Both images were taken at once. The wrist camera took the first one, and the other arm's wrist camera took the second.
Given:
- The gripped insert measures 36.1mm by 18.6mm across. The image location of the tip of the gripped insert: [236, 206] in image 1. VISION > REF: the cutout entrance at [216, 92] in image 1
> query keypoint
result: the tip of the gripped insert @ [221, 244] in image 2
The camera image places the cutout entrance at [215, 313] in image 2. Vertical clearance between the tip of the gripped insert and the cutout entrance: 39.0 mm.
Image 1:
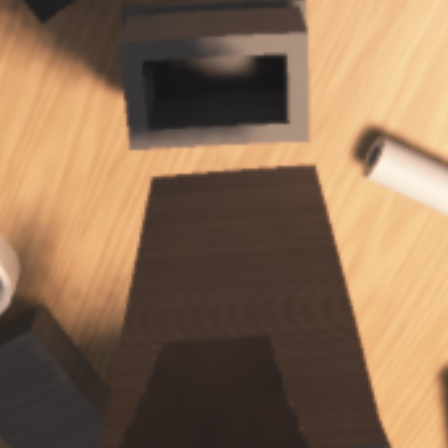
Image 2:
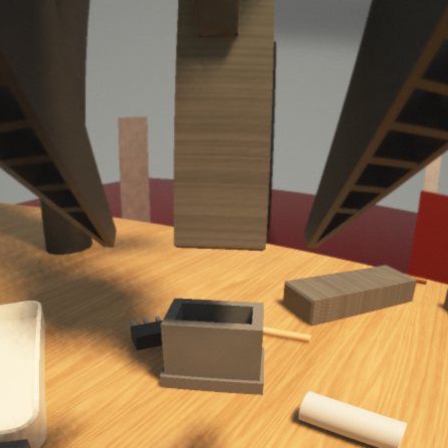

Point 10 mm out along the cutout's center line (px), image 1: [216, 105]
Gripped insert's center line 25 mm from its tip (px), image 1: [238, 252]
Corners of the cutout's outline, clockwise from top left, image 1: [141, 61], [287, 53], [289, 123], [148, 130]
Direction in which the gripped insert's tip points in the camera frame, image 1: [0.00, -0.56, 0.83]
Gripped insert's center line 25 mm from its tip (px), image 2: [222, 184]
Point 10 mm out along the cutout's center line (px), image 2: [215, 294]
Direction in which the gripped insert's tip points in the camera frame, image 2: [-0.03, 0.93, 0.37]
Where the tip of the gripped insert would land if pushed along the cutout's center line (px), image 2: [220, 327]
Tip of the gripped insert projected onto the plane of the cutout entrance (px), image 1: [234, 142]
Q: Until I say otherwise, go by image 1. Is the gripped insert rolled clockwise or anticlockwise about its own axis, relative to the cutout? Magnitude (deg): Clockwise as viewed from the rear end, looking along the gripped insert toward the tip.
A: 2° anticlockwise
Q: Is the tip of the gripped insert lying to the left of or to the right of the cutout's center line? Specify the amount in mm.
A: 5 mm right
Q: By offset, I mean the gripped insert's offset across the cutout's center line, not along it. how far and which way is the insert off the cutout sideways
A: 5 mm right
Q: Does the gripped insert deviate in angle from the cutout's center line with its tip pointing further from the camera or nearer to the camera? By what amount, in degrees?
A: 4° further
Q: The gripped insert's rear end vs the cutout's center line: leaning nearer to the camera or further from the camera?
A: Nearer
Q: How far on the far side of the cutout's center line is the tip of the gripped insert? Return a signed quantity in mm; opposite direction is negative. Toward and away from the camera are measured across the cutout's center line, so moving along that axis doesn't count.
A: 14
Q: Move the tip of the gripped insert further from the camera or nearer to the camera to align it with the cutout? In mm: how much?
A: 14 mm nearer
